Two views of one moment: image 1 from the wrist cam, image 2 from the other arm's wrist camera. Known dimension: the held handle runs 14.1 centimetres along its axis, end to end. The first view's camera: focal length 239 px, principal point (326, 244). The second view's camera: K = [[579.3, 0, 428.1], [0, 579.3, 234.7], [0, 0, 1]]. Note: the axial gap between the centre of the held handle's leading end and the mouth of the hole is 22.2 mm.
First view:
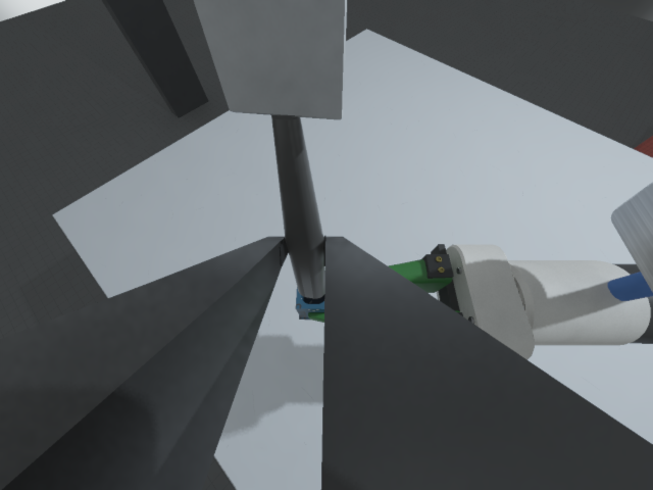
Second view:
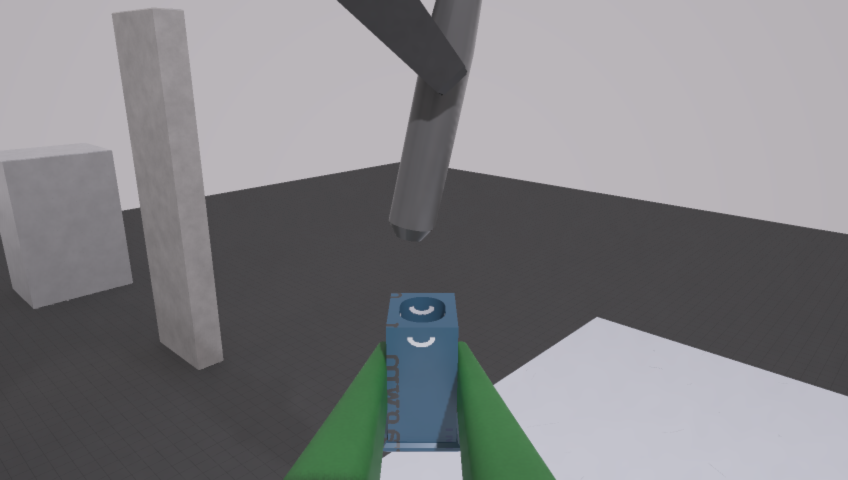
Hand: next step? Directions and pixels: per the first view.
Swing the held handle's top 11.9° toward the bottom of the picture, pivoting on its lower end. Turn it 11.0° anticlockwise, as seen from its top. Move the held handle 3.6 mm toward the top of the picture. Then guide it straight in.

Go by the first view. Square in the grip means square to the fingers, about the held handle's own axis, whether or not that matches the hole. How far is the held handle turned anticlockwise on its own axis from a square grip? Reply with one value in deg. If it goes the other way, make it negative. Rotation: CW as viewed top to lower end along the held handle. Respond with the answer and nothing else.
-11.5
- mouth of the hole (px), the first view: (313, 294)
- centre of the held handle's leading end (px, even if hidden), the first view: (312, 291)
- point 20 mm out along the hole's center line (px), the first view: (312, 286)
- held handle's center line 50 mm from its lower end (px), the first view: (304, 238)
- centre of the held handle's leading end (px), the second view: (409, 235)
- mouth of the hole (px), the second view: (422, 309)
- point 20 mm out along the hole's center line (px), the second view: (422, 243)
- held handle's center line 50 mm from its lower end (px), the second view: (449, 50)
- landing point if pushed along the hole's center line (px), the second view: (410, 309)
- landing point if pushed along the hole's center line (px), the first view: (314, 299)

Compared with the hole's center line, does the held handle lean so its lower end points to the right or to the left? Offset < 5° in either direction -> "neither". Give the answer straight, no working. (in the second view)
left

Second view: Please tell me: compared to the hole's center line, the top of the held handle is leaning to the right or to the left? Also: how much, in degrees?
right, 11.9°
